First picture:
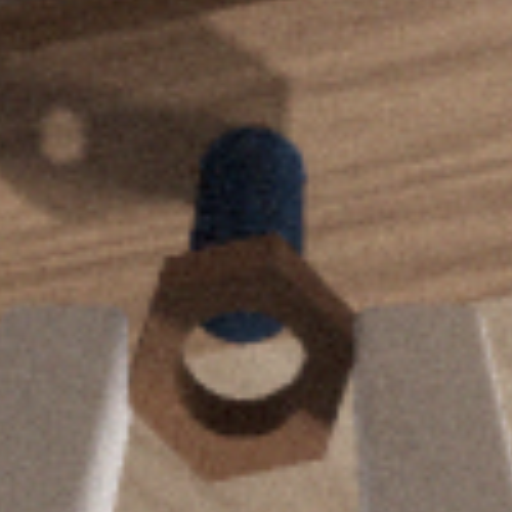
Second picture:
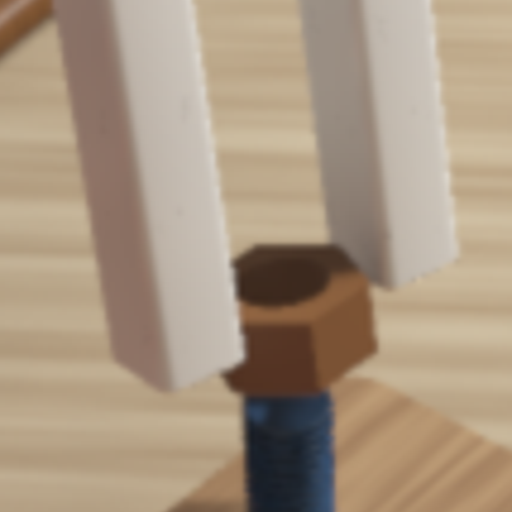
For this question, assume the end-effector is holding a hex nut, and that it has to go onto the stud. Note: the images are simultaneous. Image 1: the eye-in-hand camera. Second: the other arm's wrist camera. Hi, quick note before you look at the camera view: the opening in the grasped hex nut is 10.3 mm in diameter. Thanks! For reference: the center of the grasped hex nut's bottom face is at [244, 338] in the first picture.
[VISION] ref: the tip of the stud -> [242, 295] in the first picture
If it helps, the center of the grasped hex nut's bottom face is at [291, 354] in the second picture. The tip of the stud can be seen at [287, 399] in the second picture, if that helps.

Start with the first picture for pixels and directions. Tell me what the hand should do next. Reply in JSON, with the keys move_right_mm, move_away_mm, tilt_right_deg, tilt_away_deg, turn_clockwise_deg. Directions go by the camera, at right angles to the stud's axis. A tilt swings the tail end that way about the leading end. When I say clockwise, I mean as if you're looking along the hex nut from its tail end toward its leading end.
{"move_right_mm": -0.5, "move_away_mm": -0.4, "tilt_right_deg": 0, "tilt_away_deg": 11, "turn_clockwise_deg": 0}
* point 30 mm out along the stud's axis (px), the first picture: [223, 501]
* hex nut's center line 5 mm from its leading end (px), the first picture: [242, 359]
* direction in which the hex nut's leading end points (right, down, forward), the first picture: [0.00, -0.17, 0.99]
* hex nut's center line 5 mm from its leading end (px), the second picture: [285, 312]
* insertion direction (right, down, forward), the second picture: [0.02, 0.84, 0.54]
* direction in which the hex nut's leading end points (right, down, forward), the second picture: [0.11, 0.91, 0.39]
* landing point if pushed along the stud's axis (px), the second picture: [293, 399]
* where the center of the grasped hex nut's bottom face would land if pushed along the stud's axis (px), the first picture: [247, 300]
